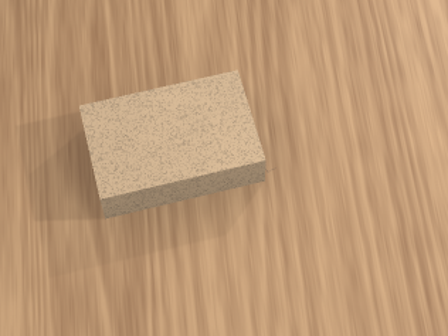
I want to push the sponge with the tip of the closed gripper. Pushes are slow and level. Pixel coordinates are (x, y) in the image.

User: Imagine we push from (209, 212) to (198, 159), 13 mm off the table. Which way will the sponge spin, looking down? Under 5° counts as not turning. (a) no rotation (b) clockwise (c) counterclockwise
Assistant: c

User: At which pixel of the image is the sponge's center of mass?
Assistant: (172, 143)
